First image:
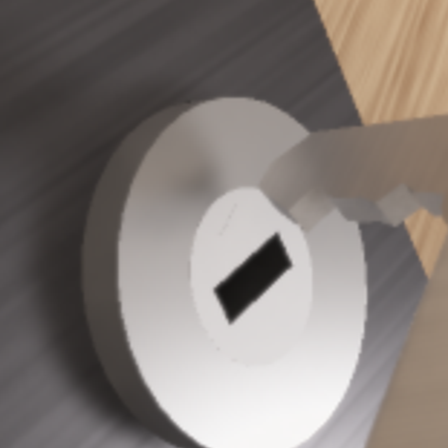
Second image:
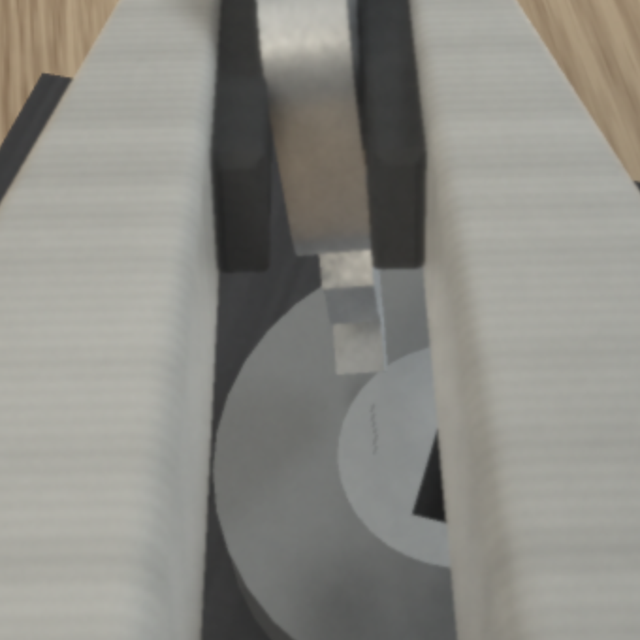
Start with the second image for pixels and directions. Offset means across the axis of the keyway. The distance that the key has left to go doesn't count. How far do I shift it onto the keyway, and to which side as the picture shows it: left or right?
5.2 mm to the right
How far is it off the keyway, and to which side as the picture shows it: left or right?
5.2 mm to the left
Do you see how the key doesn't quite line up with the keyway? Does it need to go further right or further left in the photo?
It needs to go further right.
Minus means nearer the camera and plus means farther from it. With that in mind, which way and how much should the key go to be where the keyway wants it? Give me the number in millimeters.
-5.1 mm
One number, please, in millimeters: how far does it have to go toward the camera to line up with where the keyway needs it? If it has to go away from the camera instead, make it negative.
+5.1 mm
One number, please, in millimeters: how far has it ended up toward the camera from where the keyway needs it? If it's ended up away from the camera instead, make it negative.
-5.1 mm
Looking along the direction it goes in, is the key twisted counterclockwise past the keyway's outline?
Yes.
